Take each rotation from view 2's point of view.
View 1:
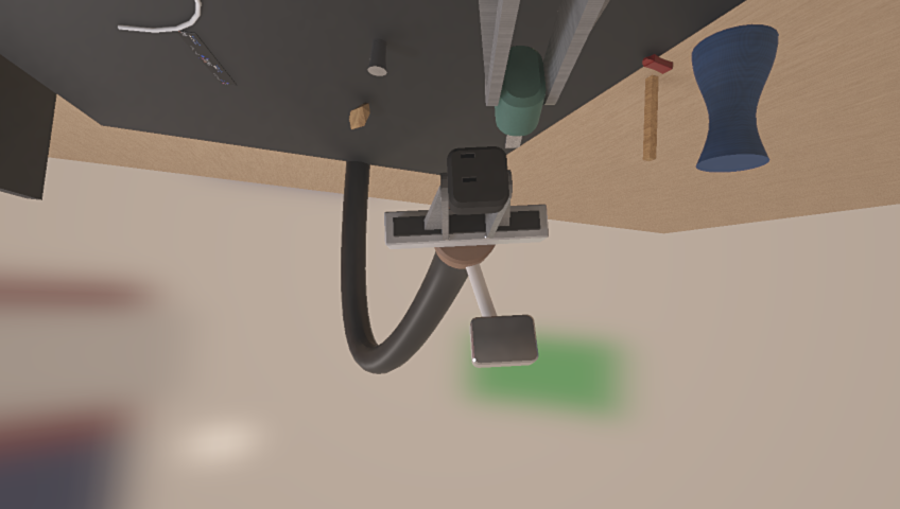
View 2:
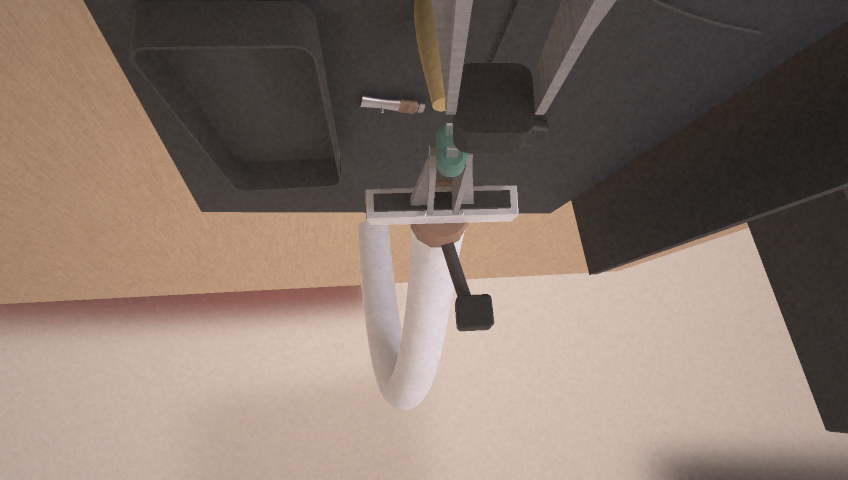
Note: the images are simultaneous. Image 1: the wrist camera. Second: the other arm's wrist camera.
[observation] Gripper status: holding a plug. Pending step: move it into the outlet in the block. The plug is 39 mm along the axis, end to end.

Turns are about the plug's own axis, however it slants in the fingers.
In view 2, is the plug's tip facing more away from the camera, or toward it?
toward
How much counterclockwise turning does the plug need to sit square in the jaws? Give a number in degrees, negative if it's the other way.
0
